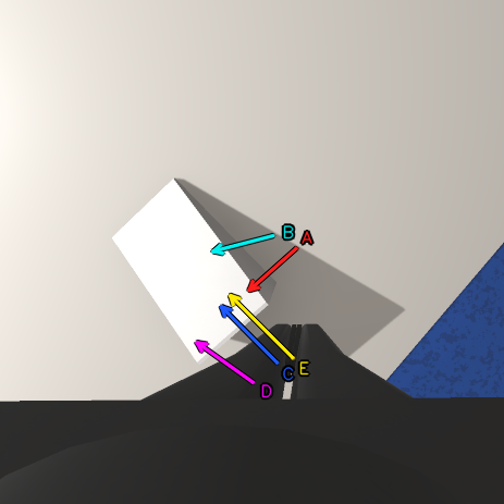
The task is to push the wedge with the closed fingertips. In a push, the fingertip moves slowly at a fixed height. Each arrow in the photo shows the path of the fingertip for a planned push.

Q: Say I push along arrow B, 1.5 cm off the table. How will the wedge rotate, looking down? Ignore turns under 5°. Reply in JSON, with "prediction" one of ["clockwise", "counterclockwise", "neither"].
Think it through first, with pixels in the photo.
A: The push goes from (273, 235) to (213, 251).
In the photo, it goes mostly left.
The center of mass is at (205, 280).
The push's line passes above the center of mass.
Pushing left, above the center of mass, turns it counterclockwise.
Answer: {"prediction": "counterclockwise"}
